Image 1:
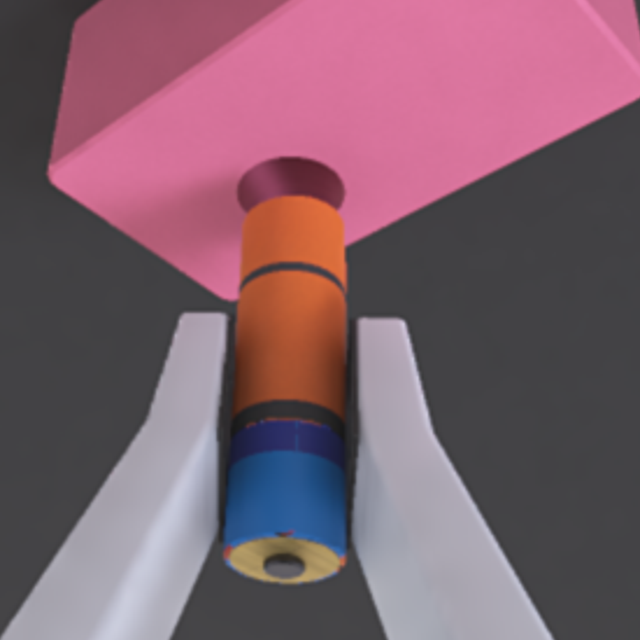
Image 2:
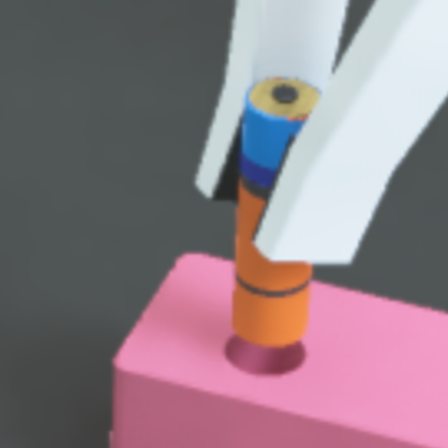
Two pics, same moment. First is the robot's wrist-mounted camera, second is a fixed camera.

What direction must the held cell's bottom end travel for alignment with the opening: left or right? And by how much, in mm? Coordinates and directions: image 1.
left, 0.5 mm

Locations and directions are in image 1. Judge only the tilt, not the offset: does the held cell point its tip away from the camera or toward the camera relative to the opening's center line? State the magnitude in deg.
0.0°

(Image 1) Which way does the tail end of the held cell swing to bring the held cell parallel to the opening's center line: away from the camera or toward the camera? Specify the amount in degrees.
0.0°

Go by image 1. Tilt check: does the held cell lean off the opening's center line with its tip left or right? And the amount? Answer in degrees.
0.0°

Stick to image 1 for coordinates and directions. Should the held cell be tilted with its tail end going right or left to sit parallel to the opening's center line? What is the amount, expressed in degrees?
0.0°

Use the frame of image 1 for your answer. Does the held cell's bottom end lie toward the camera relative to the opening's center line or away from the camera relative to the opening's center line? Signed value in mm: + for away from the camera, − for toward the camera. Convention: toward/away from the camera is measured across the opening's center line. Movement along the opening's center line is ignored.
-0.2

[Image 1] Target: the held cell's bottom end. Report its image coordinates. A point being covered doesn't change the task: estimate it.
(293,227)

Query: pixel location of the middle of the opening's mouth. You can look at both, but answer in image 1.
(290,193)

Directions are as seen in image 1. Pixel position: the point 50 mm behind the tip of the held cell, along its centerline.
(284,561)

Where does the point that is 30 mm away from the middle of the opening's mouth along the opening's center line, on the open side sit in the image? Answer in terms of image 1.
(285,371)

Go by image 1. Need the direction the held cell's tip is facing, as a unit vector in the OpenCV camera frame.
[0.07, -0.84, 0.53]

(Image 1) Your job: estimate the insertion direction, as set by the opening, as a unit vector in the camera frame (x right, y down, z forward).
[0.07, -0.84, 0.53]

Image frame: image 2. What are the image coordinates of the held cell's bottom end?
(269,325)

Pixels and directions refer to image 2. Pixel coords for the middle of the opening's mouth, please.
(265,351)

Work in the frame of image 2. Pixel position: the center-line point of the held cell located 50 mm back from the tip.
(284,97)

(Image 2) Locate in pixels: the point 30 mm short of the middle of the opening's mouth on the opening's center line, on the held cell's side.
(274,218)

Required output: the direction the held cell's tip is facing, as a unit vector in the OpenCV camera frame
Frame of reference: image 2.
[-0.03, 0.80, 0.59]

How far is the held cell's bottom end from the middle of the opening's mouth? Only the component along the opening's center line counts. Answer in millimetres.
6.4 mm

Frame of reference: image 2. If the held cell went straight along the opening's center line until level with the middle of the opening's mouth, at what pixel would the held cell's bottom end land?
(267,353)

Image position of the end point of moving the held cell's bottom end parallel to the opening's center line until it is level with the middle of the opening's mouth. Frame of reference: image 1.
(294,193)
